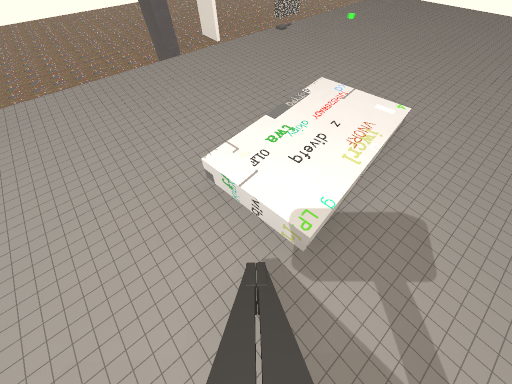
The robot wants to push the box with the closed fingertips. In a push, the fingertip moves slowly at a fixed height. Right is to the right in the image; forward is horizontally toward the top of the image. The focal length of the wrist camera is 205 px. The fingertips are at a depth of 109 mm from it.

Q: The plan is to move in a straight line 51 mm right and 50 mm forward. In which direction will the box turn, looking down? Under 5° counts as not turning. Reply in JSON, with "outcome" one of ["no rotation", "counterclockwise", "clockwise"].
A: {"outcome": "counterclockwise"}

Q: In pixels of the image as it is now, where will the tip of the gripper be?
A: (331, 198)

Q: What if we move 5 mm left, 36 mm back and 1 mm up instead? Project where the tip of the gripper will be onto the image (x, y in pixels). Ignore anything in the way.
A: (244, 364)

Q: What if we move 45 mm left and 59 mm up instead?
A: (104, 224)

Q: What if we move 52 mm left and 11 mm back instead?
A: (151, 300)

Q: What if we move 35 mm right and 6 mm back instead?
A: (325, 287)

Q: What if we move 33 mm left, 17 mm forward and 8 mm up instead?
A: (195, 238)

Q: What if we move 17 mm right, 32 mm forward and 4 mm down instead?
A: (283, 225)
